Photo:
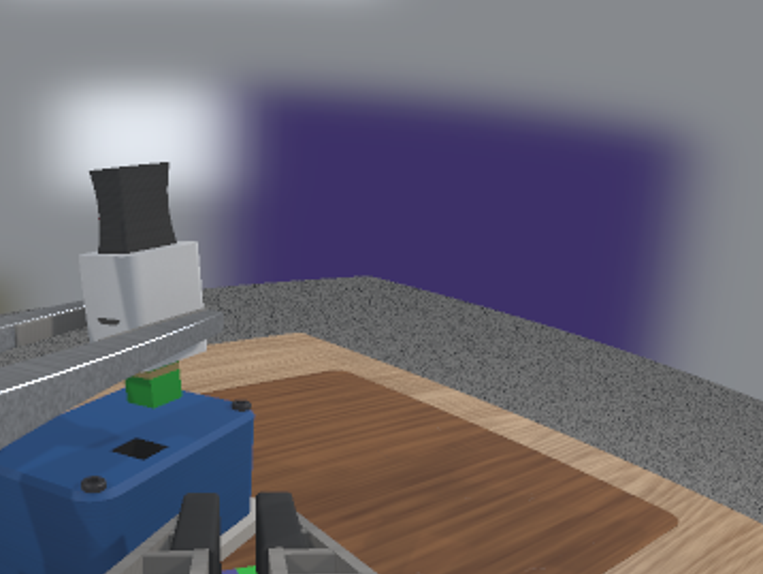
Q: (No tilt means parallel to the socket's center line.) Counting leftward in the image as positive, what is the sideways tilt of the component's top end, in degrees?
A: 6°

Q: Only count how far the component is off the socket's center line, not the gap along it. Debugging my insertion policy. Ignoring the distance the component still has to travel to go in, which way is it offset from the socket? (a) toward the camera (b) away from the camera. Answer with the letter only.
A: b

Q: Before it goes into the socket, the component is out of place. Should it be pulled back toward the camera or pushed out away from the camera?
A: Pulled back

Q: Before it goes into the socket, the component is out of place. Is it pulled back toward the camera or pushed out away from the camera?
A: Pushed out

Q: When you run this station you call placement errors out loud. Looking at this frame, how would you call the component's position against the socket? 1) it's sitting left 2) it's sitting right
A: 2

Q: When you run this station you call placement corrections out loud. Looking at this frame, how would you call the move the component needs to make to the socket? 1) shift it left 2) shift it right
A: 1

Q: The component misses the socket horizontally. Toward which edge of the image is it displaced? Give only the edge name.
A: right
